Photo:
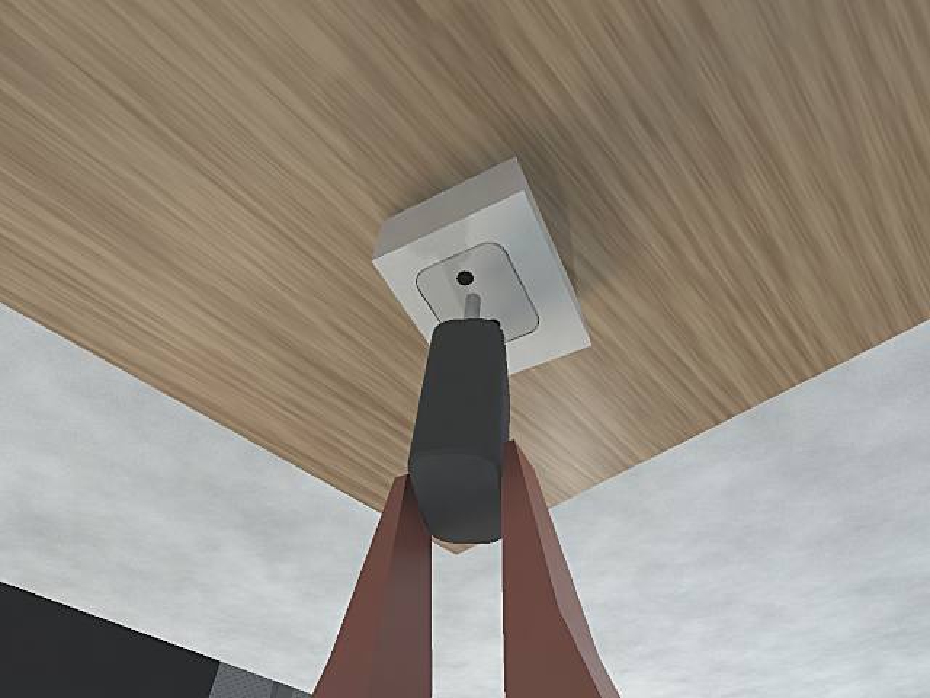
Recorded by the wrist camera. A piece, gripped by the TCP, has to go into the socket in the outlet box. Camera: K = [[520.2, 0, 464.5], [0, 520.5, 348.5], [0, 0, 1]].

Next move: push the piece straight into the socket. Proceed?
Not yet. Tilt the piece's rear end 4° right, pivoting on its tip. Twist it 20° counterclockwise, as seen from its rear end. Move the piece 1 mm right and 4 mm towards the camera. Then push it straight in.
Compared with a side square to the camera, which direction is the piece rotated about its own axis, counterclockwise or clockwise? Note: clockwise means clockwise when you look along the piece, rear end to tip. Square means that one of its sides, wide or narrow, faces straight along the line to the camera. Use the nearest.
counterclockwise
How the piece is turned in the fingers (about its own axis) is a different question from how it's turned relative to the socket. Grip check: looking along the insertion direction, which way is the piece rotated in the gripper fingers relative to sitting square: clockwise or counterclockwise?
Clockwise
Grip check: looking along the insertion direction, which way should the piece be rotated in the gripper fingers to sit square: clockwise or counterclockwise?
Counterclockwise
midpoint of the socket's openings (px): (479, 302)
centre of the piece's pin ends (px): (476, 324)
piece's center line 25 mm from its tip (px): (471, 385)
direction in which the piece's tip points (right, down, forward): [0.07, -0.66, 0.75]
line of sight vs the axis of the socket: 34°
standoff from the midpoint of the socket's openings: 6 mm
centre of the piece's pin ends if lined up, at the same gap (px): (479, 314)
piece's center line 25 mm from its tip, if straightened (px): (478, 382)
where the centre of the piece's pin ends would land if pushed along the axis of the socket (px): (476, 312)
